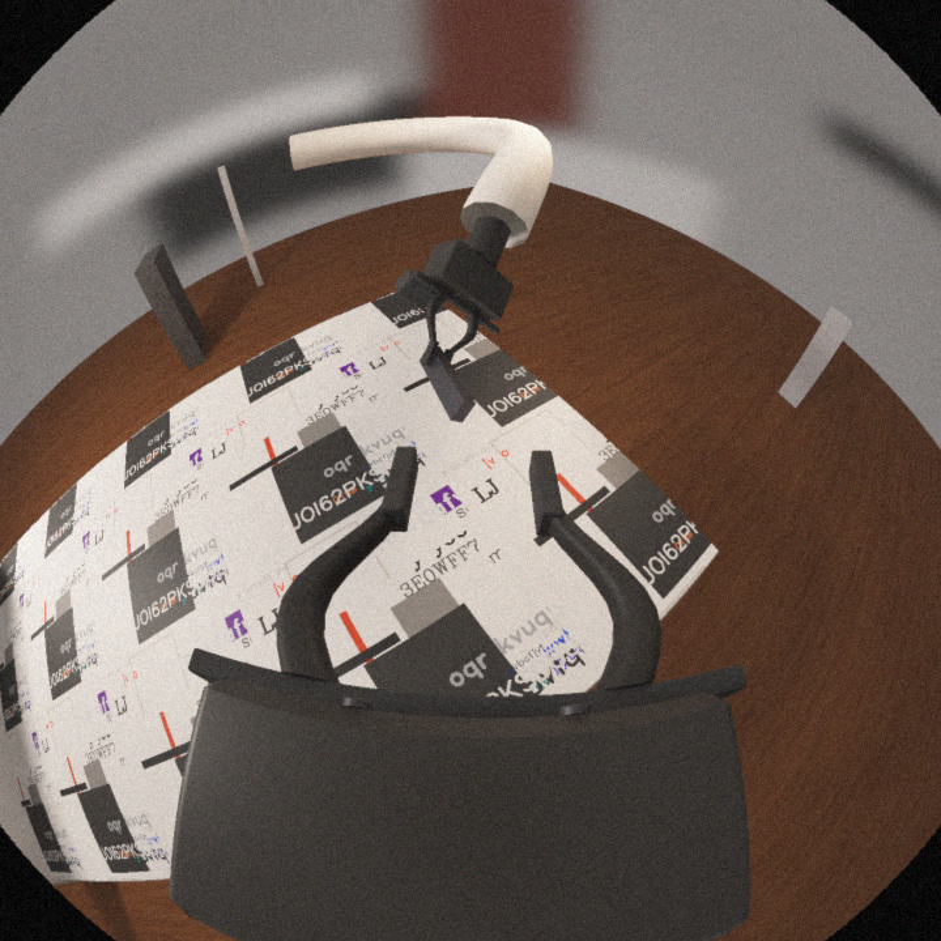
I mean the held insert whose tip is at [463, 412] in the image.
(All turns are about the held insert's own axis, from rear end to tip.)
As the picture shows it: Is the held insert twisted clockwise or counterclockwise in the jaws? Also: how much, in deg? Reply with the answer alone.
counterclockwise, 10.2 degrees
